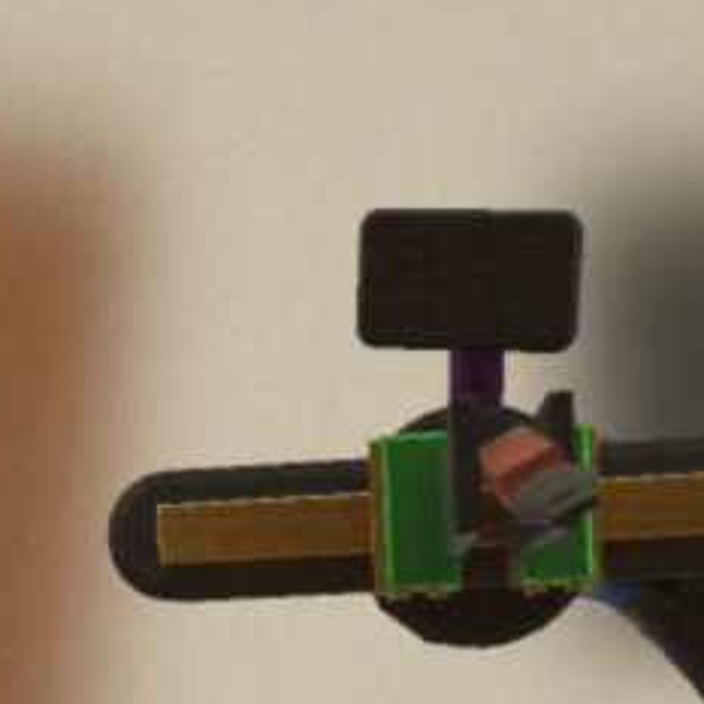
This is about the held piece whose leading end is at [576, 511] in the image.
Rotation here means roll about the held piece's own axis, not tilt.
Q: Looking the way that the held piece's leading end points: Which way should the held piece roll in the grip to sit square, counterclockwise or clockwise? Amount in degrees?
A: 26° counterclockwise

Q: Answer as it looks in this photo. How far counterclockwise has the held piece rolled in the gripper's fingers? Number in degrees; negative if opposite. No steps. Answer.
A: 26

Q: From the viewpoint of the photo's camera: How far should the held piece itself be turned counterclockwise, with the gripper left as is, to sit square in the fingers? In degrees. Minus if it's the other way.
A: -26

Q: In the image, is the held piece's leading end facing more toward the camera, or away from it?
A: toward
